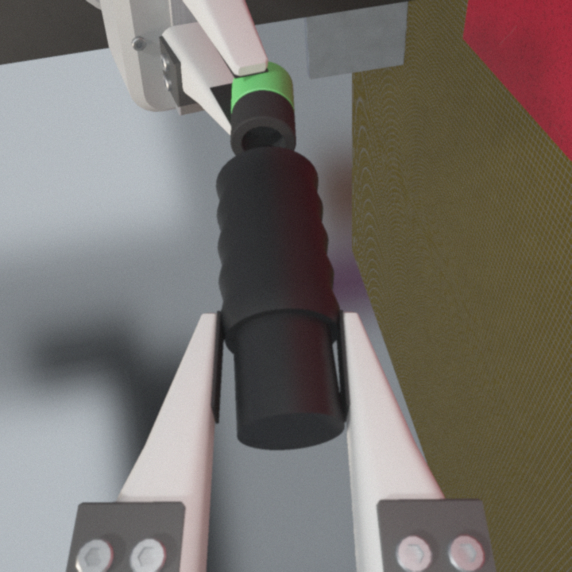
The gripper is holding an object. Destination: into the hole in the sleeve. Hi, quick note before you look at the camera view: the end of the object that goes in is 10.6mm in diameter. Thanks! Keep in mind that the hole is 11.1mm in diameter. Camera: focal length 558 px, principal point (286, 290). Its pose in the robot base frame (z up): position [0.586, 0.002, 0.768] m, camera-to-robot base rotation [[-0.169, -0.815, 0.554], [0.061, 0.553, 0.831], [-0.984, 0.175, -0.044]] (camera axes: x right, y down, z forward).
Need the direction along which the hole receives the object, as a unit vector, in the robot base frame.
[0.99, 0.00, -0.14]
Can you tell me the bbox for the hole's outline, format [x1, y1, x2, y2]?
[242, 127, 284, 159]
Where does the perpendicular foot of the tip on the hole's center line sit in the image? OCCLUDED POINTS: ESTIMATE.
(263, 148)
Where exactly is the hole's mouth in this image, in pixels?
(263, 144)
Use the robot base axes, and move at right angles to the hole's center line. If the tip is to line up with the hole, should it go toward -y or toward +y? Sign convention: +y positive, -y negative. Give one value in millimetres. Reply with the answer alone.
-3.6
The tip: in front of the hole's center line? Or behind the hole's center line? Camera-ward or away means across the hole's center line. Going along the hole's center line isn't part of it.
behind
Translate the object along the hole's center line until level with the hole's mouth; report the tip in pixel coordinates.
(264, 154)
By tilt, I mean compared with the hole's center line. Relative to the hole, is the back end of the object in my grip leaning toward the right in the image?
Yes
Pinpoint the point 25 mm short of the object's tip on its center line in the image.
(271, 232)
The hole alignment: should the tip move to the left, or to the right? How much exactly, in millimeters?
0.4 mm left
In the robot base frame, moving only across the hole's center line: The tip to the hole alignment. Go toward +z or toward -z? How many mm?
0.1 mm +z
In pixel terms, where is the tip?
(265, 159)
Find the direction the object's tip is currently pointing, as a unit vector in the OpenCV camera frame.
[-0.09, -0.83, 0.55]
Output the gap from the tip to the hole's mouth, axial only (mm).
1.8
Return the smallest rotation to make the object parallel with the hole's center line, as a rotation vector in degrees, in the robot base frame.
[0, 3, 1]
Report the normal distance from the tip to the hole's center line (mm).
3.6
